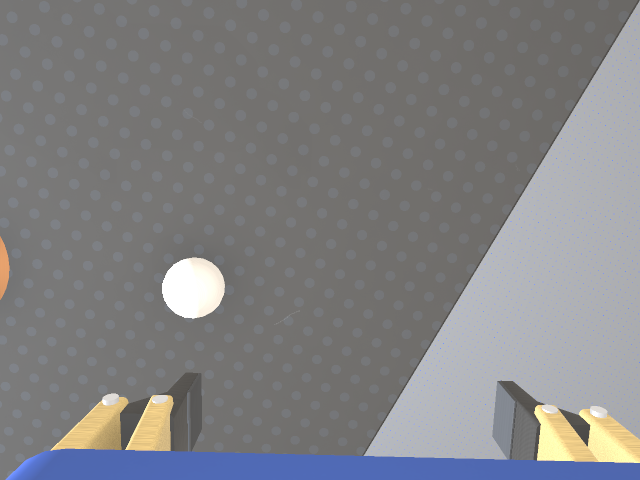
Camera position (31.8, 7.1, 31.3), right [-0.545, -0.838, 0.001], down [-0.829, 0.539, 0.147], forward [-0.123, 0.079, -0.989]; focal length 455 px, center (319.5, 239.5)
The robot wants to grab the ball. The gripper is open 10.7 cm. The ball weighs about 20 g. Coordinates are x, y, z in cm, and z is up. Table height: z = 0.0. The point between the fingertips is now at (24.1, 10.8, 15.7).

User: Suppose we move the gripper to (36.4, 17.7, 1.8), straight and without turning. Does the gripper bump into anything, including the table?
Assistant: No.

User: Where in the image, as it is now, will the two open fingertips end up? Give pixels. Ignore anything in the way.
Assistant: (58, 199) and (224, 204)

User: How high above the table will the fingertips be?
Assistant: 1.8 cm
